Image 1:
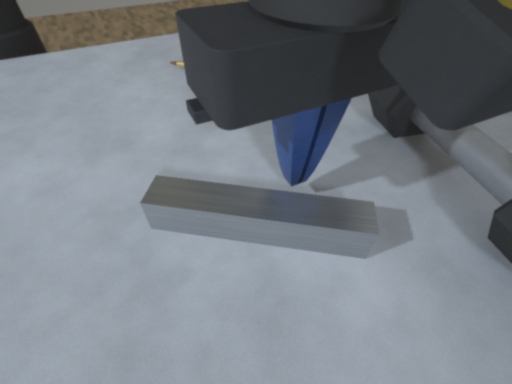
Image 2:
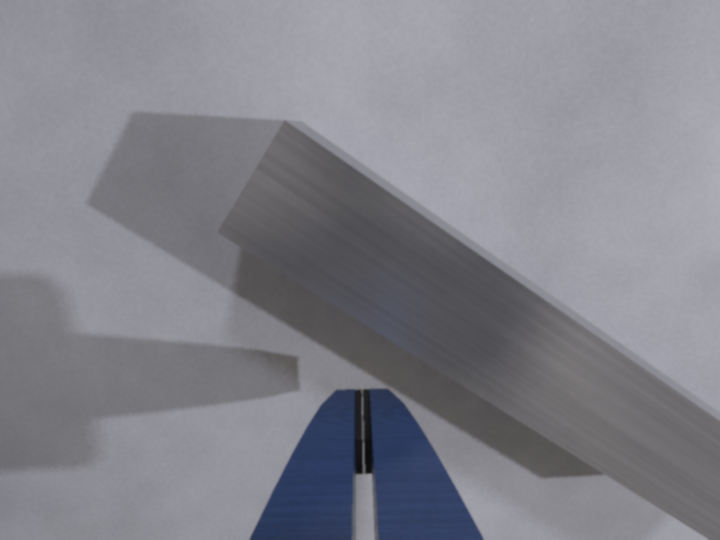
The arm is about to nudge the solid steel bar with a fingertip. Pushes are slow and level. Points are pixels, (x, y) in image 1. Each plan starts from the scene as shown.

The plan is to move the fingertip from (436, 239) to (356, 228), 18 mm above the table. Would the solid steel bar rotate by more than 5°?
No.

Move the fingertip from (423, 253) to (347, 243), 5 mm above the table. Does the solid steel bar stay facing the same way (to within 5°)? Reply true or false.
true

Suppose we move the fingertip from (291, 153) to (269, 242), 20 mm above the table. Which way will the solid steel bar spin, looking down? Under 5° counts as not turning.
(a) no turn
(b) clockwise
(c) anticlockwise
b

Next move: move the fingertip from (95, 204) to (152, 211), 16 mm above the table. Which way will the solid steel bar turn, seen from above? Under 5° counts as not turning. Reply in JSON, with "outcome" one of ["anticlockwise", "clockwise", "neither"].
{"outcome": "neither"}

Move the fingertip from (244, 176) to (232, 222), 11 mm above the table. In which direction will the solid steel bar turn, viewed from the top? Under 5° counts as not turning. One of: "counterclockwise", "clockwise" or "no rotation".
counterclockwise

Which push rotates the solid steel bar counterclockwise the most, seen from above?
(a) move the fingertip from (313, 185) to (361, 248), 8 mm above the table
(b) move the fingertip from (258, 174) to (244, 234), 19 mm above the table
(b)

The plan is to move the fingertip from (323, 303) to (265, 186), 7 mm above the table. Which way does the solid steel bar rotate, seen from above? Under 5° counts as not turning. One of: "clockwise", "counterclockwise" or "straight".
counterclockwise

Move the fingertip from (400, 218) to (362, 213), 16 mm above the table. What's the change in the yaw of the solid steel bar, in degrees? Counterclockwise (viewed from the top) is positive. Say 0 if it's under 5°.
0
